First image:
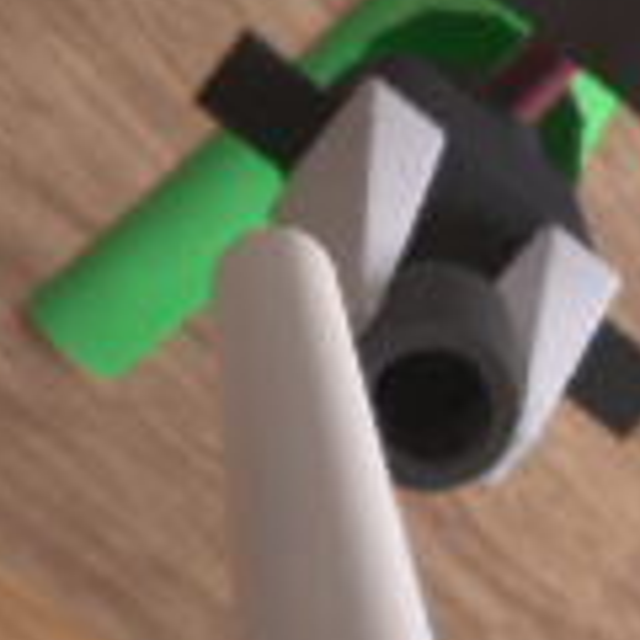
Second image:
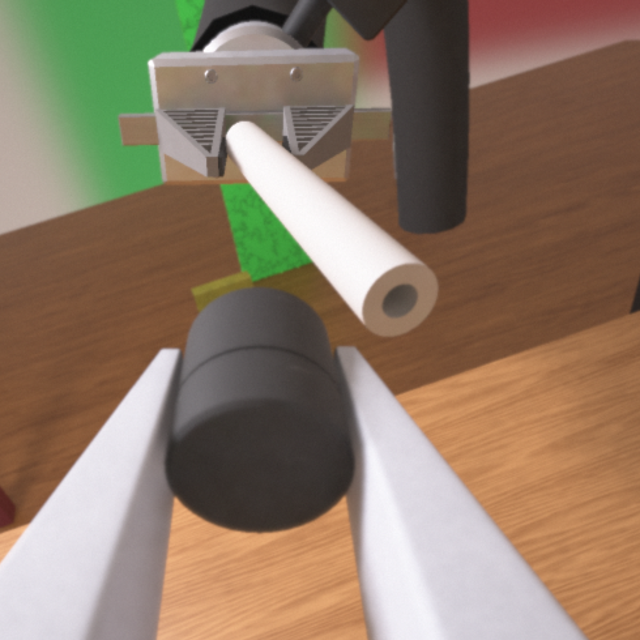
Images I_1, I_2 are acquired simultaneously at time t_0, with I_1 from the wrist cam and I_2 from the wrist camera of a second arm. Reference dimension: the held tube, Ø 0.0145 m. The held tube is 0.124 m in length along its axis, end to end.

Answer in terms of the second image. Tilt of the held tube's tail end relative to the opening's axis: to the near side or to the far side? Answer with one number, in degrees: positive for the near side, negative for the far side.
4

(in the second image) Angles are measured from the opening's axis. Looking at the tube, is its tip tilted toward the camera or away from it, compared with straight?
away

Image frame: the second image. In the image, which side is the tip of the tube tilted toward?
Right

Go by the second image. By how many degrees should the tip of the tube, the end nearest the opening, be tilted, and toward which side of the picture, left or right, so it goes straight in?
13° to the left
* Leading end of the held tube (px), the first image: [271, 284]
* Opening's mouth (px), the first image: [427, 407]
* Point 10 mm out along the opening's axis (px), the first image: [424, 436]
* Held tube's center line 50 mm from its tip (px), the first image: [309, 512]
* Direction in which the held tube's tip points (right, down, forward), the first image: [-0.19, -0.48, 0.86]
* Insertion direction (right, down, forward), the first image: [0.00, -0.36, 0.93]
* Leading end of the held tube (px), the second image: [400, 301]
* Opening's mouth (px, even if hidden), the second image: [258, 351]
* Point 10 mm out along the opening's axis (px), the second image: [257, 321]
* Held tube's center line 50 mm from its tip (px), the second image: [309, 209]
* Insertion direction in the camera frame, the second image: [-0.01, 0.61, -0.79]
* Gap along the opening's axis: 10.1 mm
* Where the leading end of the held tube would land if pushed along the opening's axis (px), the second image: [413, 330]
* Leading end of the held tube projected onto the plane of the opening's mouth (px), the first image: [282, 262]

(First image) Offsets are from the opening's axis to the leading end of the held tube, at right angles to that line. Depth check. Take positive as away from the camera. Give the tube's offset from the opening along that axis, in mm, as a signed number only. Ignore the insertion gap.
-13.2
